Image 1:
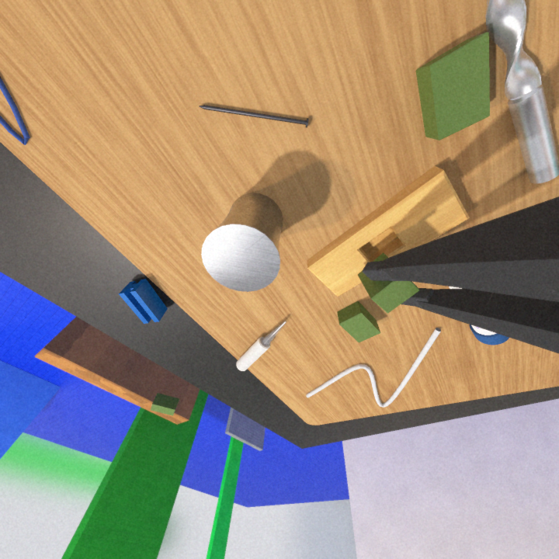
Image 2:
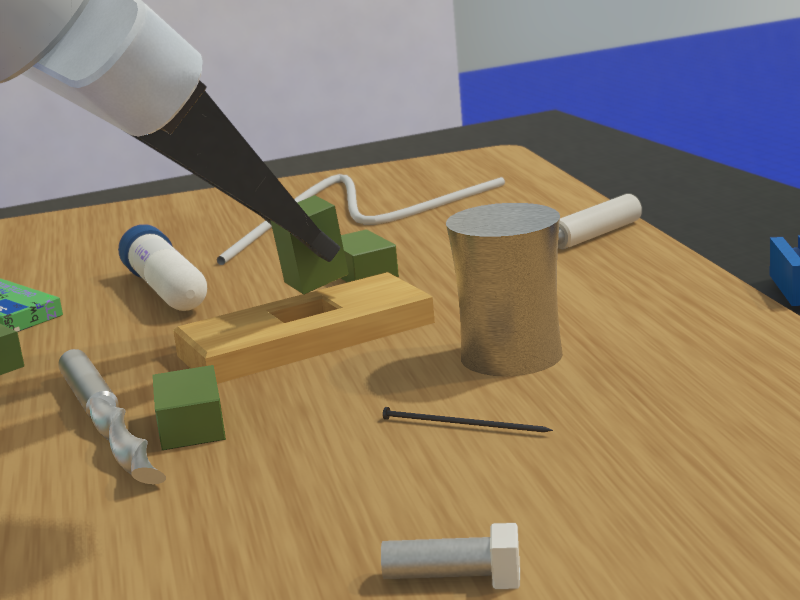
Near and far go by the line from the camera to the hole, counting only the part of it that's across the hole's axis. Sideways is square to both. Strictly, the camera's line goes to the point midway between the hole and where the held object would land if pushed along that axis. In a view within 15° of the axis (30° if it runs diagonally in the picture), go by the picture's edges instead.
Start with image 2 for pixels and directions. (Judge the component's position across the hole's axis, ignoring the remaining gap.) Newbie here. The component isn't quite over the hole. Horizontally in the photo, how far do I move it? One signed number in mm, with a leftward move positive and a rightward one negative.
+6.5 mm
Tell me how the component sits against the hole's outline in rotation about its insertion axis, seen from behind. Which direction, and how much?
Counterclockwise, 5 degrees
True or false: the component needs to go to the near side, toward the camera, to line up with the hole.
True
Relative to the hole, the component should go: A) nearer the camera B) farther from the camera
A
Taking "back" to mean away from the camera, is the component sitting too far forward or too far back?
too far back
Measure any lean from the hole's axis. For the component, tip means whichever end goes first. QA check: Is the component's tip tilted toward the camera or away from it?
The tip is tilted 8° away from the camera.
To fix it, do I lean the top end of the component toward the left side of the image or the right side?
Right side
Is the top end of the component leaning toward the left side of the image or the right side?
Left side
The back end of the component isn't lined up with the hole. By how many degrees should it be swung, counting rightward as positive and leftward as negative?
+5°
